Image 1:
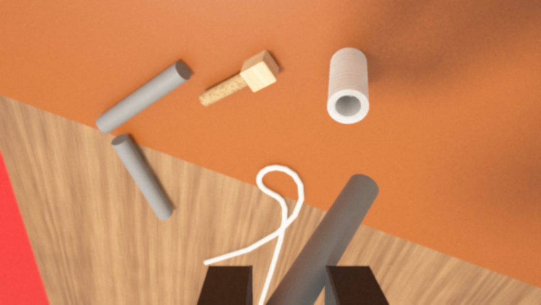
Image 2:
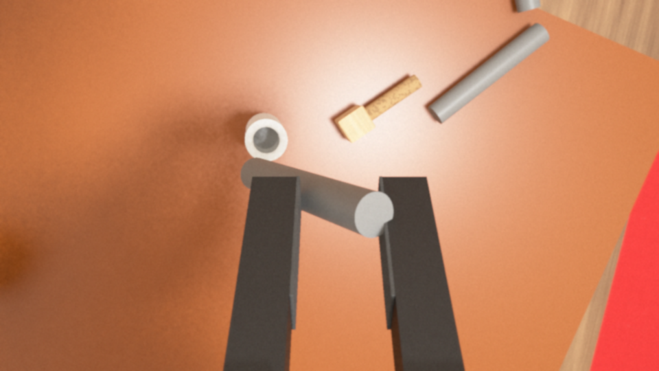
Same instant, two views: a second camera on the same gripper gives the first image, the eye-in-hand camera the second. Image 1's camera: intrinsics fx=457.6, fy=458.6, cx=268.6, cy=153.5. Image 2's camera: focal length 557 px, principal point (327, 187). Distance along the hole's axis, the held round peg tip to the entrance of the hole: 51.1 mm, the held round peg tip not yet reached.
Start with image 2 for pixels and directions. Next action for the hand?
Tilt the held round peg's back end 23° to the left, pivoting on its tip. Move the held round peg 0.0048 m to the right and 0.0045 m toward the top of the picture. Then push it straight in.
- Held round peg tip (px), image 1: (363, 186)
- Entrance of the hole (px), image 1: (348, 106)
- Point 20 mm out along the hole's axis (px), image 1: (347, 136)
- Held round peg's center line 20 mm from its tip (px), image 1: (337, 228)
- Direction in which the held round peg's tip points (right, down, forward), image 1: [0.52, -0.57, 0.64]
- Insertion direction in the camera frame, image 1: [0.14, -0.65, 0.75]
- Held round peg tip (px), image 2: (255, 173)
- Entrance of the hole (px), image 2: (266, 140)
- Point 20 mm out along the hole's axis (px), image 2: (267, 146)
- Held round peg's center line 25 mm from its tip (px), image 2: (292, 186)
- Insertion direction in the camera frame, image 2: [-0.14, -0.20, 0.97]
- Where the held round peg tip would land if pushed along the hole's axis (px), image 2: (254, 151)
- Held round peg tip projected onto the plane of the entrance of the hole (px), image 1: (361, 98)
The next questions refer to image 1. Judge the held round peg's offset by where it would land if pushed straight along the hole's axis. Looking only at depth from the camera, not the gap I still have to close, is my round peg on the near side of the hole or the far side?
It's on the near side.
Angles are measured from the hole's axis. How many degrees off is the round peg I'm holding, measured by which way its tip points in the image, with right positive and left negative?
23°
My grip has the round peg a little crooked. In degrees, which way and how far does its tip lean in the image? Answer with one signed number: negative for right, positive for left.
-23°
